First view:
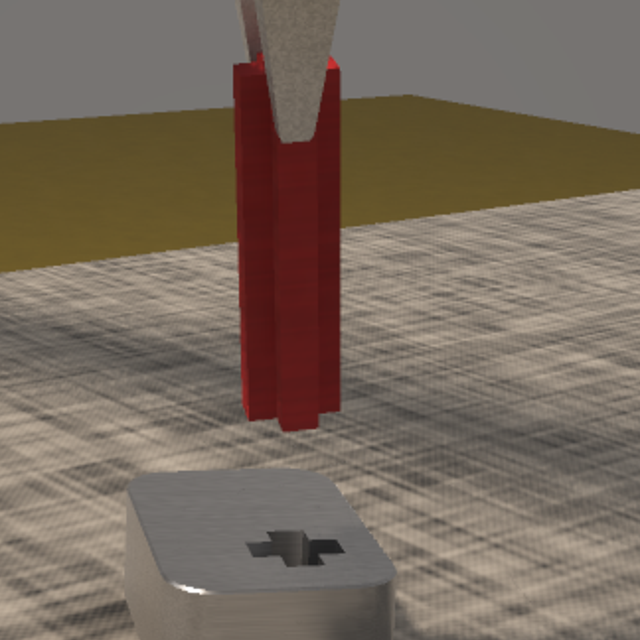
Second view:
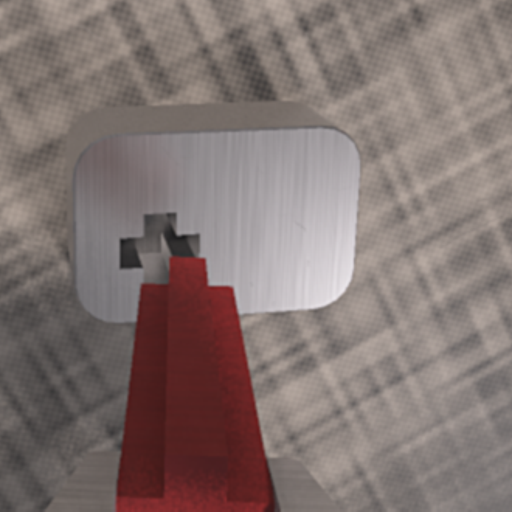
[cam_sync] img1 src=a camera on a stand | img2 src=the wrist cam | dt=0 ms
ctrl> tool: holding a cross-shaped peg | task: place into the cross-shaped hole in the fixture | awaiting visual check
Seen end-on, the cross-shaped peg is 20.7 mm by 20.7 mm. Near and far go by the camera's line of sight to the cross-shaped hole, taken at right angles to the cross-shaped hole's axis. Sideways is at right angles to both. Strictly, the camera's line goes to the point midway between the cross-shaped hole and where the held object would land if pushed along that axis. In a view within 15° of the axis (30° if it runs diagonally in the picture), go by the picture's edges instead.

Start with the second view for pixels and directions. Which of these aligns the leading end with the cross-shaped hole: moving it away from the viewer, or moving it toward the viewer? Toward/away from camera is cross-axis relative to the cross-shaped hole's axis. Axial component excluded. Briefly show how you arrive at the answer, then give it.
The second view: leading end at x=186, y=301, cross-shaped hole at x=159, y=251
The first view: leading end at x=291, y=407, cross-shaped hole at x=295, y=548
Let g be the gap along the axis, d the offset away from the second view's camera, and s the offset to the right in the second view
s ≈ 1.1 mm
In the second view it looks 12.5 mm out along the axis: 0.43 g + 0.9 d - 0.01 s = 12.5
In the first view it looks 30.8 mm out along the axis: 0.93 g + 0.22 d + 0.3 s = 30.8
Solving: g = 33.2 mm, d = -2.0 mm
Answer: Away
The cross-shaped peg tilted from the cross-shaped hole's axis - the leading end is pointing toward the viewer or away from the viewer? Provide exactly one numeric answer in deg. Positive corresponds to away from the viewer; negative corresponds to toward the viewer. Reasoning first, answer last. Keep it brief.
Leading end at x=186, y=301
50 mm back along its center line: x=190, y=414
If it were straight, that would be at x=246, y=440
The difference has a component of 42.0 px toward the viewer
At about 5.13 px/mm, that's 42.0 / 5.13 = 8.2 mm
Its rear end leans asin(8.2 / 50) = 9° that way, so its leading end points away from the viewer
Answer: 9
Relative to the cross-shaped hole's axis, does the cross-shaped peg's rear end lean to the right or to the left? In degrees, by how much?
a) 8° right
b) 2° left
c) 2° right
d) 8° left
d
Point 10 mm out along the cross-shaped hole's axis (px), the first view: x=297, y=506
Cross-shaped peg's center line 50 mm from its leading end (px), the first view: x=288, y=200
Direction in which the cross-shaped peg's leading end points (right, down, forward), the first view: [0.03, 0.91, 0.41]
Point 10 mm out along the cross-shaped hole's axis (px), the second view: x=166, y=267
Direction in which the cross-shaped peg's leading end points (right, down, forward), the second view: [0.04, -0.14, 0.99]
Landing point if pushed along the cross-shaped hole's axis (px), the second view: x=160, y=243
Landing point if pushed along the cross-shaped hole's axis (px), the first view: x=284, y=548
